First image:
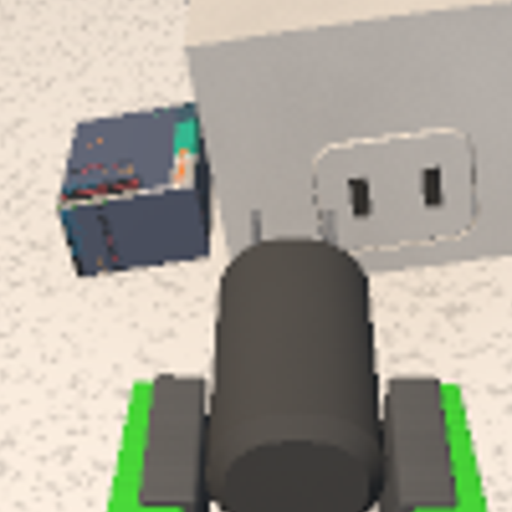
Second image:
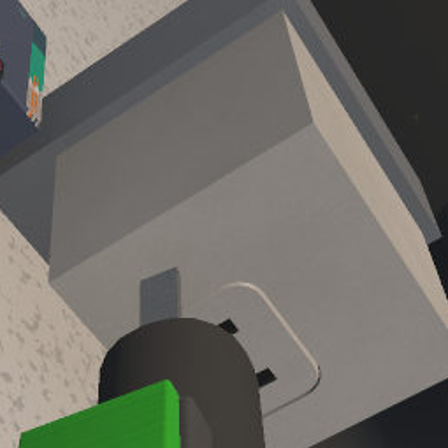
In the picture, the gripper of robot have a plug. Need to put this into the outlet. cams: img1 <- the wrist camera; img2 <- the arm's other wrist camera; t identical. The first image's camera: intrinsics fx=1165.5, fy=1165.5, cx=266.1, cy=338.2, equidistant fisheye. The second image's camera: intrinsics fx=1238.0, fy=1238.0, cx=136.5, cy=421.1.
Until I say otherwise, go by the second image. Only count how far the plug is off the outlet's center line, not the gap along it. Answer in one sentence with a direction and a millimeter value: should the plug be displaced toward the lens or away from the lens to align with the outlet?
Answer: It should be displaced 16 mm away from the lens.
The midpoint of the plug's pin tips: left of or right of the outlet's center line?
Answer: left
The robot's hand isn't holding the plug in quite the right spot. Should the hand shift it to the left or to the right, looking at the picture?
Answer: It should shift it to the right.
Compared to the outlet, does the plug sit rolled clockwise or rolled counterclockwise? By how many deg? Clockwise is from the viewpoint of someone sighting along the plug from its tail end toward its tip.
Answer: 9° clockwise
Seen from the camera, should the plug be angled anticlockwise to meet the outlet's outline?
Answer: Yes
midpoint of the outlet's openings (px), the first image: (396, 192)
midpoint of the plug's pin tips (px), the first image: (292, 224)
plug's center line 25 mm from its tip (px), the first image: (294, 313)
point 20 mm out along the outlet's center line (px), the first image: (410, 256)
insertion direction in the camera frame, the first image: [-0.02, -0.61, 0.79]
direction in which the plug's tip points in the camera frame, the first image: [0.01, -0.63, 0.78]
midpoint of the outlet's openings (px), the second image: (234, 360)
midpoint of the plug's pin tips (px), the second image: (176, 306)
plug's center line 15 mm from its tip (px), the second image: (178, 361)
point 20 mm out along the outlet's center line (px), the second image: (243, 435)
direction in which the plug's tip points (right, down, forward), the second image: [0.01, -0.63, 0.78]
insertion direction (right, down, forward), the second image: [-0.02, -0.64, 0.77]
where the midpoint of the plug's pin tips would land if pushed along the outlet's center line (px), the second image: (175, 286)
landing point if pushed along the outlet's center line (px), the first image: (291, 207)
